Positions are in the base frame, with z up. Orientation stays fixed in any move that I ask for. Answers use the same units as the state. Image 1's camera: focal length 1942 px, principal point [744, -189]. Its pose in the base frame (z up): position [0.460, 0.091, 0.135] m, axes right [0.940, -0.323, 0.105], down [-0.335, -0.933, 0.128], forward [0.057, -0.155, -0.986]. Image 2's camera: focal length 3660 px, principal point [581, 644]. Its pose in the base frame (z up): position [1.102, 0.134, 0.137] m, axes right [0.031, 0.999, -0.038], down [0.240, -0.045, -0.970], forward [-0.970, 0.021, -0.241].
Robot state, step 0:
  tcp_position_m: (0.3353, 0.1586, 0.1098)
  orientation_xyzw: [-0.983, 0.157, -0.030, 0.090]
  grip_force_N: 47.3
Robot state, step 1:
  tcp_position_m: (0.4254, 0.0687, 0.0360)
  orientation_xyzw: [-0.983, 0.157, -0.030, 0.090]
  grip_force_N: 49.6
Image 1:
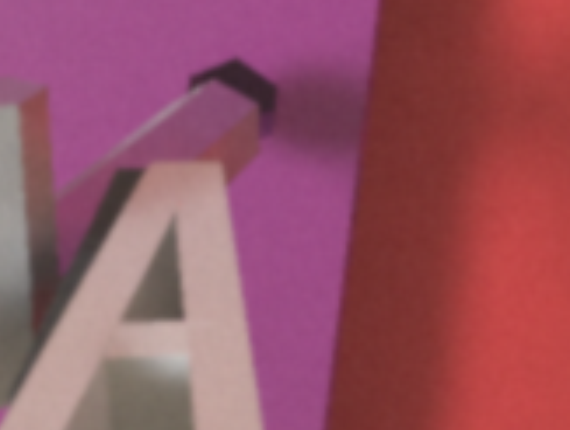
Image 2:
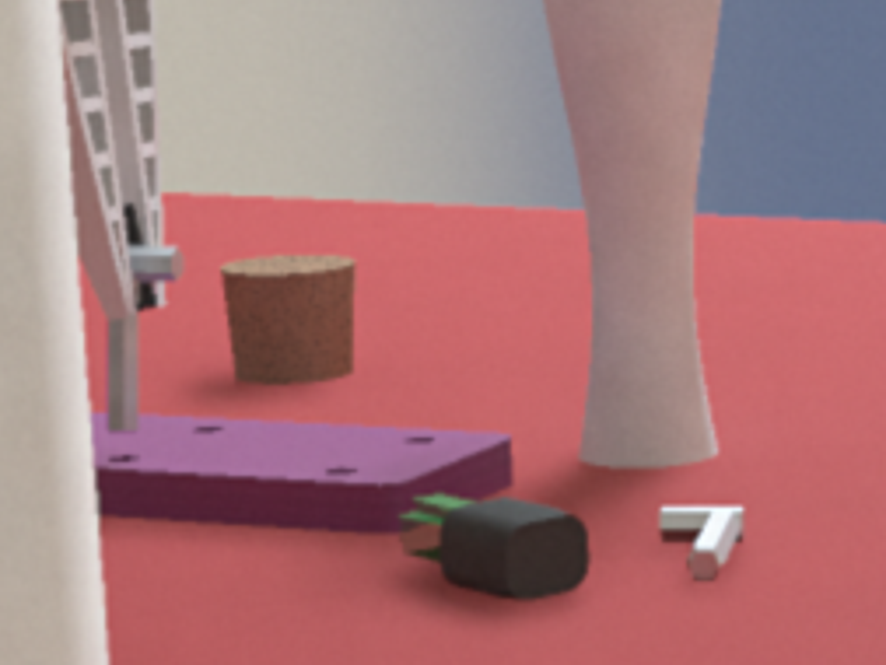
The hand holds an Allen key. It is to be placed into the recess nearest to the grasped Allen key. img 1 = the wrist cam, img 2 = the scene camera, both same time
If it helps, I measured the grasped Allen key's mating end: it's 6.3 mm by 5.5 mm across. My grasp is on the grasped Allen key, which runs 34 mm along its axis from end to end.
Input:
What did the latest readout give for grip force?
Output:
49.6 N

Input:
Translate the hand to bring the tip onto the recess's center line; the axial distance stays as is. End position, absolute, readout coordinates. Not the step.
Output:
(0.4254, 0.0686, 0.0360)

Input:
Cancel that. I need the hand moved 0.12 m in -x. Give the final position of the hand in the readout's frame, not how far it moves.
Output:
(0.3054, 0.0687, 0.0360)

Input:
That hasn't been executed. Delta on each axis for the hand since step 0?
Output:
(0.0901, -0.0899, -0.0738)
